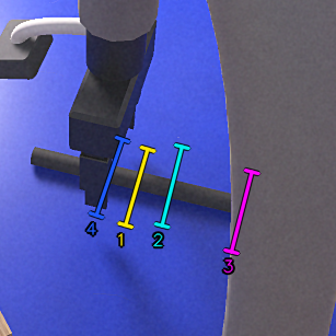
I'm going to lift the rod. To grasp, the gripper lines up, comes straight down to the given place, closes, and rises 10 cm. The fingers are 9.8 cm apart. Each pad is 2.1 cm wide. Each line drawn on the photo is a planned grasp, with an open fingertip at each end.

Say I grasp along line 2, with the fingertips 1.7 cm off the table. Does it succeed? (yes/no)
no
